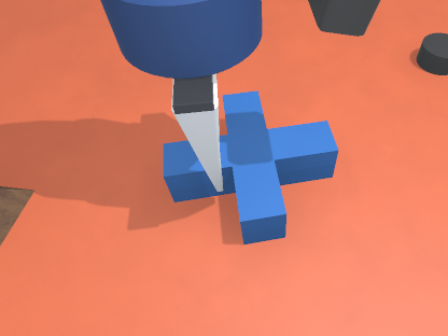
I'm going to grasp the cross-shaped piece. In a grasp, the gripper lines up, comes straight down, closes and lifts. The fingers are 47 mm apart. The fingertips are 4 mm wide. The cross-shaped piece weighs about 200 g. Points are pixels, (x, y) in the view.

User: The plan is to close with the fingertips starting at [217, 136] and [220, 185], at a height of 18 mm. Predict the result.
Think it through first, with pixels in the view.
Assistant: Way in: clear.
The fingers overlap it by 16 mm from their tips.
Width at the pads: 29 mm
Once gripped, the pads press on it head-on.
Weight: about 200 g
Center of mass: [251, 161], 25 mm horizontally from the middle of where it's gripped
The pads can hold that.
Answer: It's held firmly, and lifts cleanly.
